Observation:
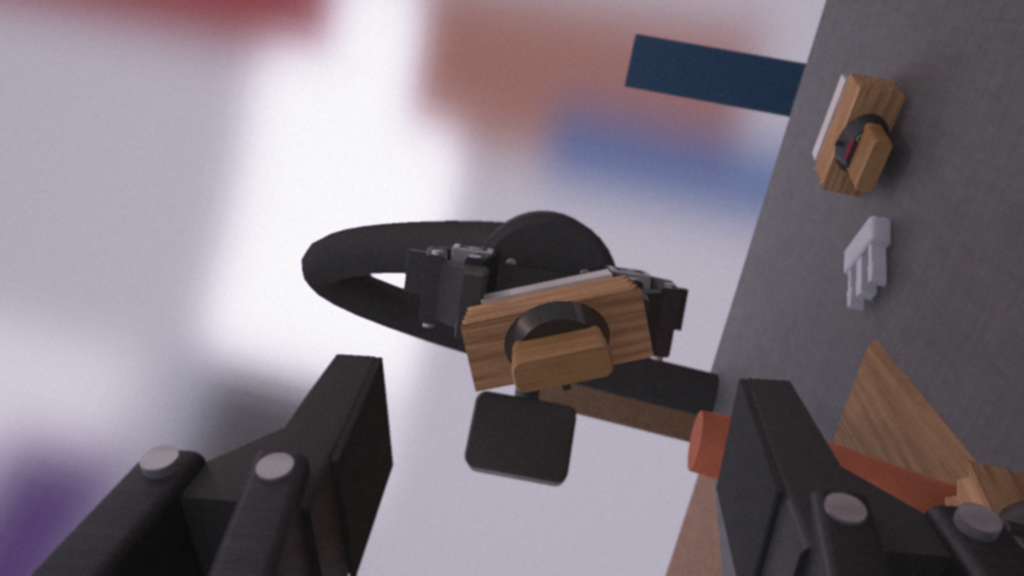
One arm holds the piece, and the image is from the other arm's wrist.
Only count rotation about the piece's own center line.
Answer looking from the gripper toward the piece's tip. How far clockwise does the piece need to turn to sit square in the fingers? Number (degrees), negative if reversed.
-20
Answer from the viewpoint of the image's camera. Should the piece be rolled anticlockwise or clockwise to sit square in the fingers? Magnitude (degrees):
20° clockwise
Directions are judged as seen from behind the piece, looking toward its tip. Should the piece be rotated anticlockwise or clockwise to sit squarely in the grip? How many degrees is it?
20° anticlockwise
